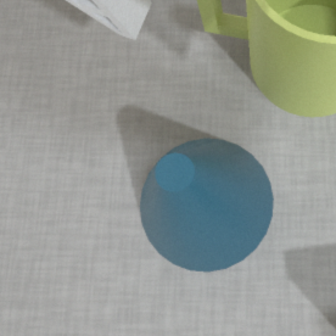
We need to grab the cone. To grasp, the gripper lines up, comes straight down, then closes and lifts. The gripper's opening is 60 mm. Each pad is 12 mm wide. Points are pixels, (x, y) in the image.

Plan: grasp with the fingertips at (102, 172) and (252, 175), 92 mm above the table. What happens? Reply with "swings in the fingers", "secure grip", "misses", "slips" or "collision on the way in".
secure grip
